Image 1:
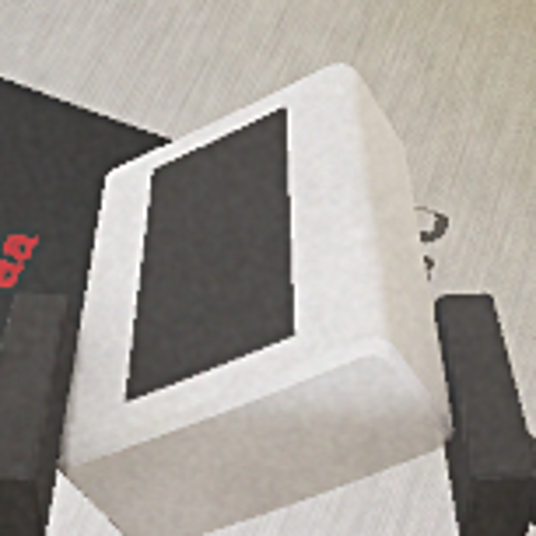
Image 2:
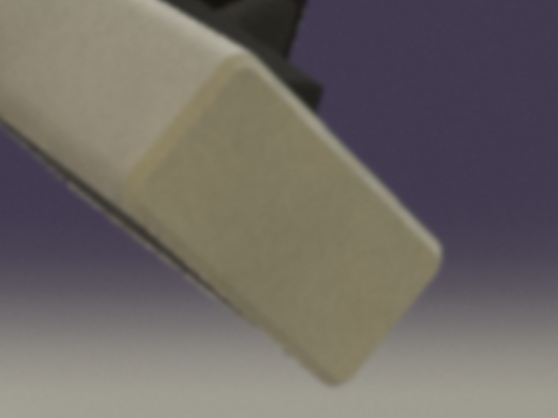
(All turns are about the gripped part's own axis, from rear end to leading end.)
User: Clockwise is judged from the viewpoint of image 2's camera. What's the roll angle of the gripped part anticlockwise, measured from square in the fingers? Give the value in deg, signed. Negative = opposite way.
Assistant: -30
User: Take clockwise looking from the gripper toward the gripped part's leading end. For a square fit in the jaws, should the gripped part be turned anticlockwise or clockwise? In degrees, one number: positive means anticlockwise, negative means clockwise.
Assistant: -30
